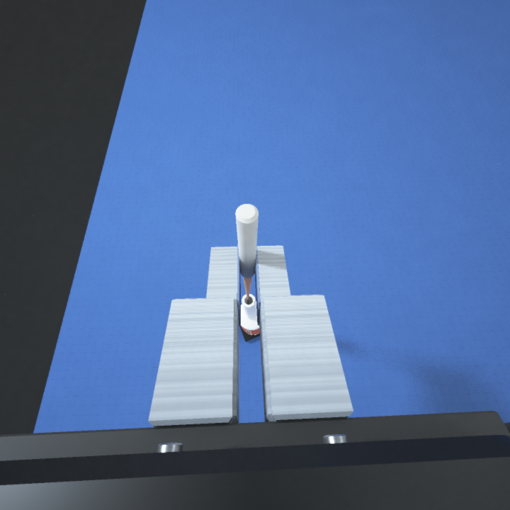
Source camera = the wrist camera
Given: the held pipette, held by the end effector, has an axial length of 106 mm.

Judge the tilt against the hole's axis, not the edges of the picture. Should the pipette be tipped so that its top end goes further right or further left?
left
